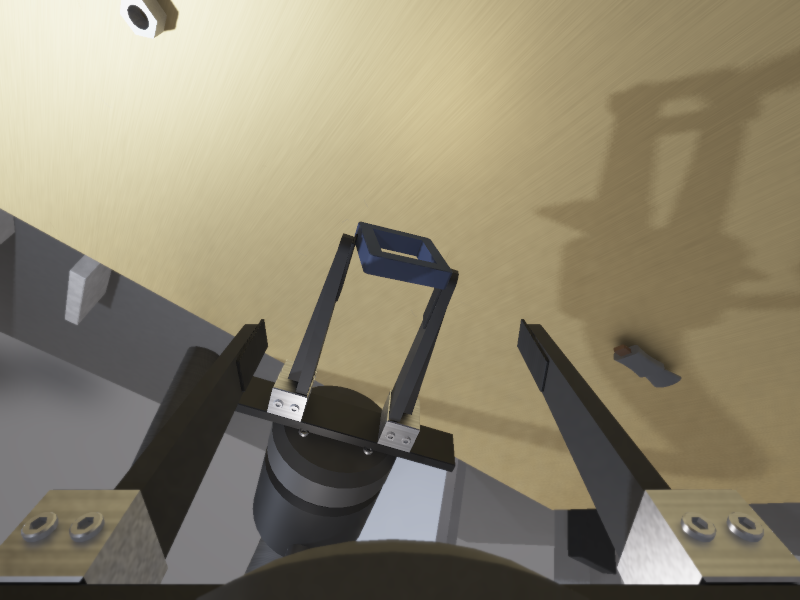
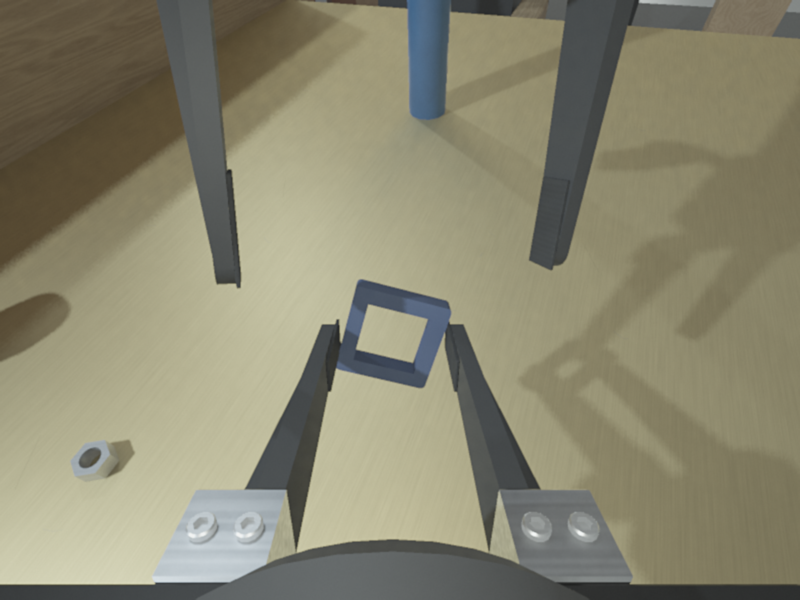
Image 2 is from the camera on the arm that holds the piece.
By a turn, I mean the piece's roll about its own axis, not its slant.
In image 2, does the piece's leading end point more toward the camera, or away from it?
away

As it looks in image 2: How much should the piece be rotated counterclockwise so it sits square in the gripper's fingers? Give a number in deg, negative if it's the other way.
15

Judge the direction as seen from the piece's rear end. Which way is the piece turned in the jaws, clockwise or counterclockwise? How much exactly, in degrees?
clockwise, 15°

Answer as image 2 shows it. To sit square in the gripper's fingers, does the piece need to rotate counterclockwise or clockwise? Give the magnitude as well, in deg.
counterclockwise, 15°

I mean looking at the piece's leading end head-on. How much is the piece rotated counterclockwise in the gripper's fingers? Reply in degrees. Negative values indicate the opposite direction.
15
